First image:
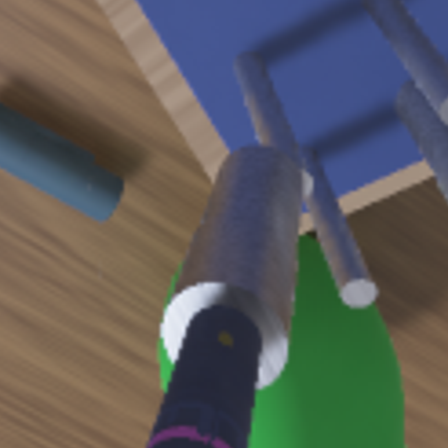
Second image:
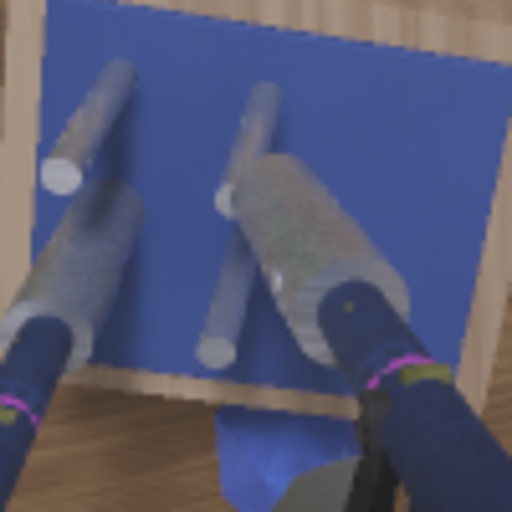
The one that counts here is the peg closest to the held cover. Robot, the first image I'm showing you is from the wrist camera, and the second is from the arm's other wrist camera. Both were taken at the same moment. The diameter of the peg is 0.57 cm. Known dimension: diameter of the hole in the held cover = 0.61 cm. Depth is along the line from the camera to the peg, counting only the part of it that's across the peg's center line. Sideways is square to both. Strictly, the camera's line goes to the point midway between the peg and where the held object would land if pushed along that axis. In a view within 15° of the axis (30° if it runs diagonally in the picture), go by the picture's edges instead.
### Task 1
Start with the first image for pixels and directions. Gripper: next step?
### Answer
Tilt the held cover's back end 12.1° right and 15.6° to the far side, pivoting on its leading end. Move the held cover 4.7 mm right and 5.1 mm to the far side. Then push it straight on.
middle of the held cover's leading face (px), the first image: (260, 183)
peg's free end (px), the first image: (294, 185)
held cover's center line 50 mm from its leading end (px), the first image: (211, 390)
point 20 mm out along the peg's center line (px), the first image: (328, 273)
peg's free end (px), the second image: (235, 201)
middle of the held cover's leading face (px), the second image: (275, 195)
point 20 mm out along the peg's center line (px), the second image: (213, 271)
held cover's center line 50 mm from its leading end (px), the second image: (374, 347)
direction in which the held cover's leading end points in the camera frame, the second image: [-0.38, -0.27, 0.89]
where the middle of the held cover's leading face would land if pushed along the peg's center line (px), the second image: (278, 183)
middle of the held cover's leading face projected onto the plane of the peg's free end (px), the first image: (255, 168)
